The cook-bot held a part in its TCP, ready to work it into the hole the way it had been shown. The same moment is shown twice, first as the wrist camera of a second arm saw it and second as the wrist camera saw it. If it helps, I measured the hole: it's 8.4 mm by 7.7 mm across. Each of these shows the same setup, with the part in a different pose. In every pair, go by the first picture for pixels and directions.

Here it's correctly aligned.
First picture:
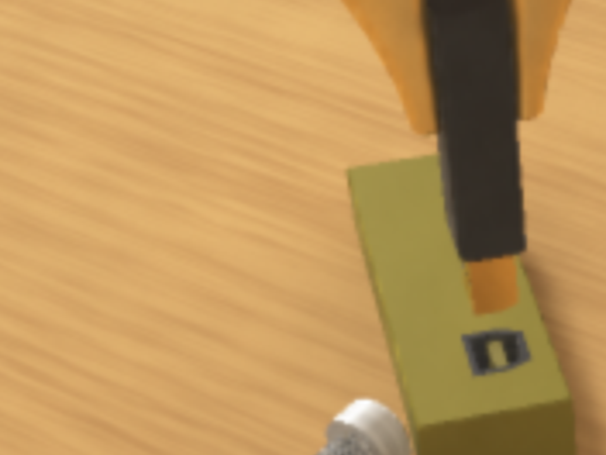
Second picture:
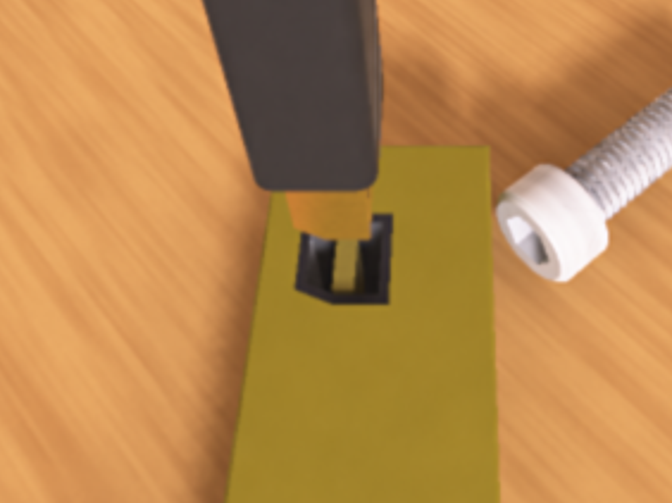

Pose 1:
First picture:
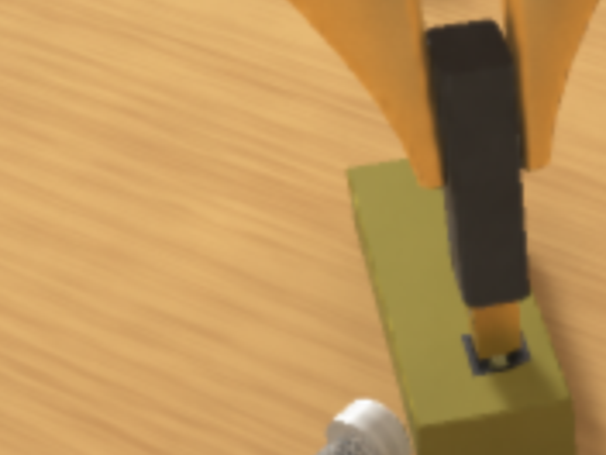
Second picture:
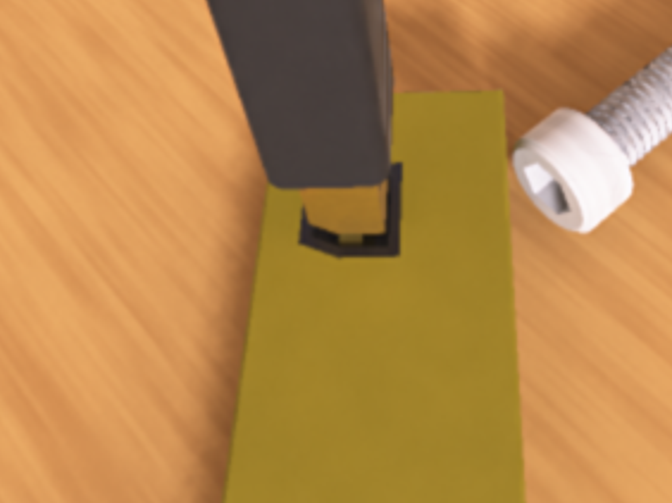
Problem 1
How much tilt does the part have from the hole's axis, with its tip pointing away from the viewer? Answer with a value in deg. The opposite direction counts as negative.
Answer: 0
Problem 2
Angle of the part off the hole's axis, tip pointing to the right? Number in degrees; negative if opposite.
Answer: 0
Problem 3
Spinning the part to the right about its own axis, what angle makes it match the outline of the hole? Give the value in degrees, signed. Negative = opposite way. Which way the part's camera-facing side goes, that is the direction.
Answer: 0

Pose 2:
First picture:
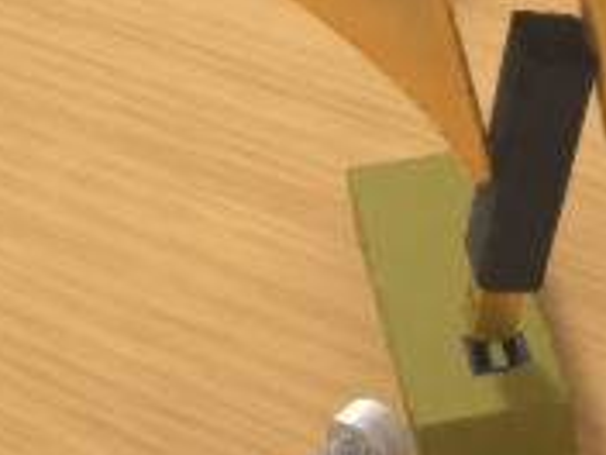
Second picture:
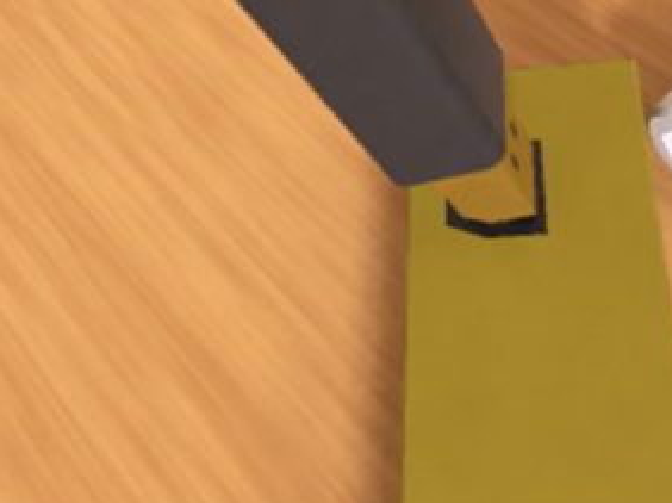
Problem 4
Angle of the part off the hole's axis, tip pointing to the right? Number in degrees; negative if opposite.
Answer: -14
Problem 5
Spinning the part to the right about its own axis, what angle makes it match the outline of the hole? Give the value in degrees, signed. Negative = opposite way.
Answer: 0

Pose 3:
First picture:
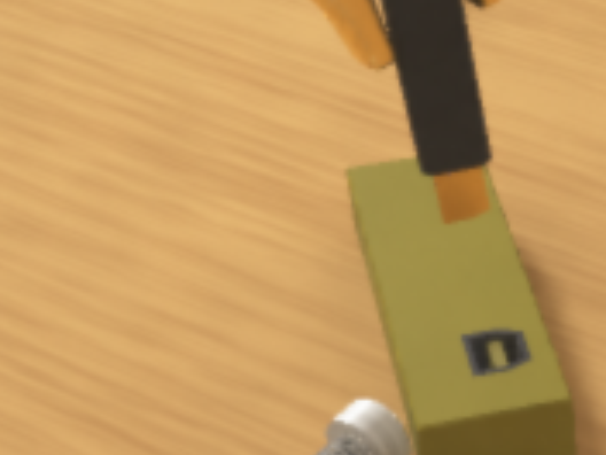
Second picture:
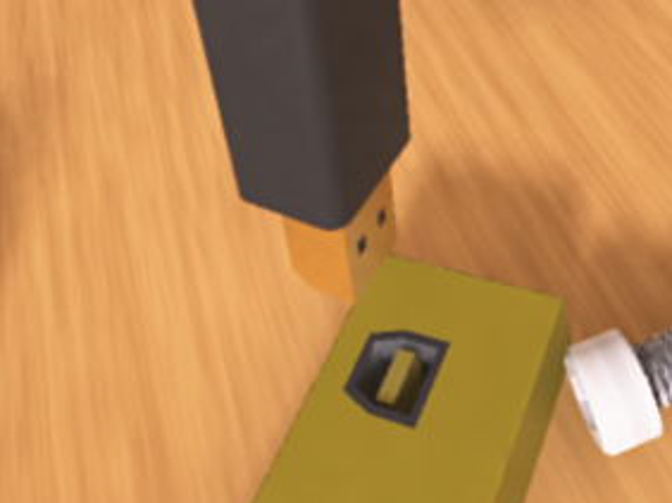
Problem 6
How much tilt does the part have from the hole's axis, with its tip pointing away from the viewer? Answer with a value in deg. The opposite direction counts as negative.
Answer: 9
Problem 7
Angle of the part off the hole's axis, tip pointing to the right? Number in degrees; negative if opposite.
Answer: 4
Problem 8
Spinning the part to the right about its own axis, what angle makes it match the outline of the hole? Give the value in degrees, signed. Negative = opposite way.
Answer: 3

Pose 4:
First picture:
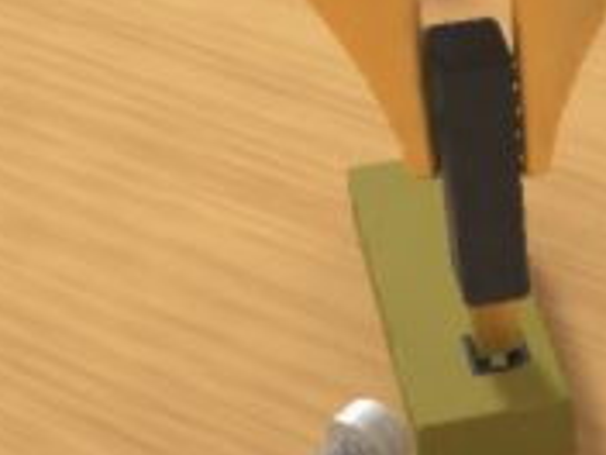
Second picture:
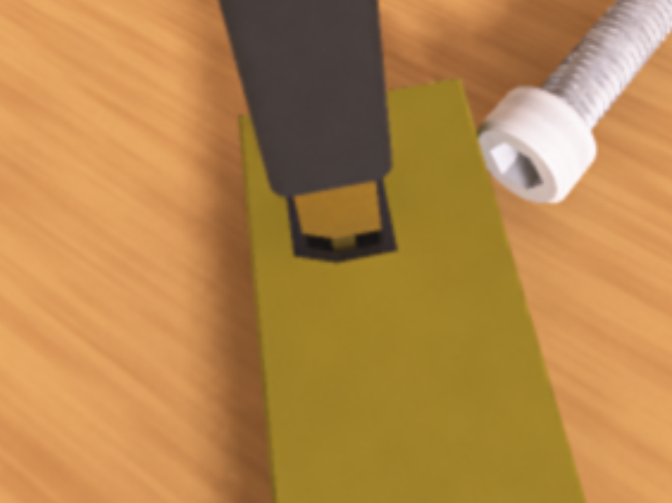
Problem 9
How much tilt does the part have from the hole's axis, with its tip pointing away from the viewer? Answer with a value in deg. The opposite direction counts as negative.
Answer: 0
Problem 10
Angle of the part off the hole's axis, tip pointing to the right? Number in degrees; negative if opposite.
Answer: 0
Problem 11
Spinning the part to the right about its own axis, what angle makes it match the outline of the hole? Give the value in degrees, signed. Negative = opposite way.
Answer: 0

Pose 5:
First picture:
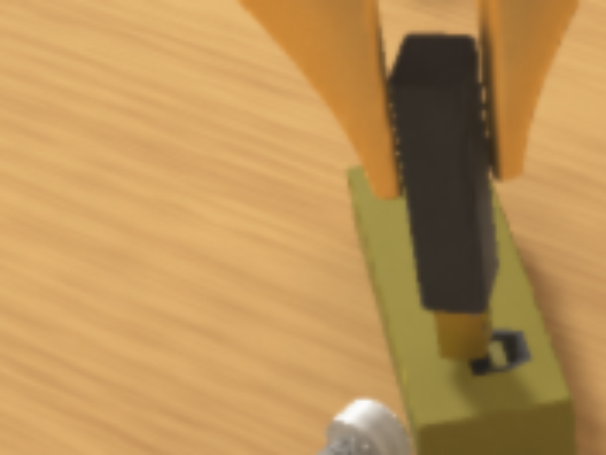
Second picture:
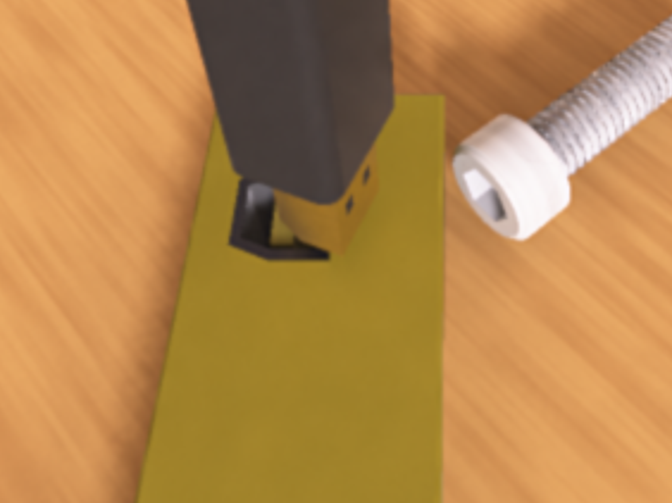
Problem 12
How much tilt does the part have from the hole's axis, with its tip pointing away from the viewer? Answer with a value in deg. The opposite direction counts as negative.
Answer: 3
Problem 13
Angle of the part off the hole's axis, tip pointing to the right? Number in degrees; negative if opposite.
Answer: 0
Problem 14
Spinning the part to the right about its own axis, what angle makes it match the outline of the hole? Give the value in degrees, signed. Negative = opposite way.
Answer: 22
